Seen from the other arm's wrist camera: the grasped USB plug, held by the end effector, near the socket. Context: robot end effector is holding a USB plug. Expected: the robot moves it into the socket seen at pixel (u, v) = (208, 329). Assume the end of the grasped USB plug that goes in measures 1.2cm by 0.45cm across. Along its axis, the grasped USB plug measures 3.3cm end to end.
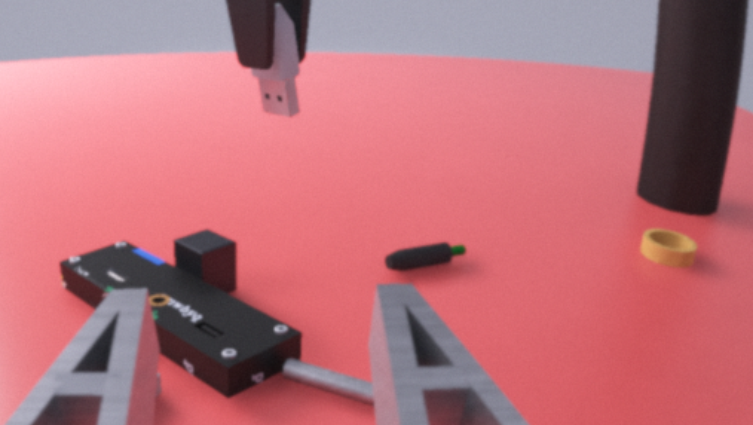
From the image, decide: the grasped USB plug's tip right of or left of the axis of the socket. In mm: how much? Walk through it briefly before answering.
Leading end at (281, 112), socket at (208, 329)
Gap along the axis ≈ 86.4 mm
Pushed straight in, it lands at (277, 357)
Its miss has a component of 68.8 px right
Scale that way ≈ 2.77 px/mm
Offset = 68.8 / 2.77 = 24.8 mm
=> 24.8 mm right
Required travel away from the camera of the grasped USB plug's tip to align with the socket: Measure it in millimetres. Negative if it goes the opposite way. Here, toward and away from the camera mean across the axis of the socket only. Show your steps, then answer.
Leading end at (281, 112), socket at (208, 329)
Gap along the axis ≈ 86.4 mm
Pushed straight in, it lands at (277, 357)
Its miss has a component of 28.4 px toward the camera
Scale that way ≈ 1.42 px/mm
Offset = 28.4 / 1.42 = 20.0 mm
=> +20.0
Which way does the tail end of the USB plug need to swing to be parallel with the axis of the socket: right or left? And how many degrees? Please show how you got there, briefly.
Leading end at (281, 112)
10 mm back along its center line: (276, 81)
If it were straight, that would be at (281, 80)
The difference has a component of 5.1 px left
At about 3.35 px/mm, that's 5.1 / 3.35 = 1.5 mm
Its tail end leans asin(1.5 / 10) = 9° that way, so its leading end points right
=> 9° right
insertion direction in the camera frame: [0.01, 0.89, 0.45]
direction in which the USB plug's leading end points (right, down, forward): [0.16, 0.84, 0.52]
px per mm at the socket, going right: 2.7
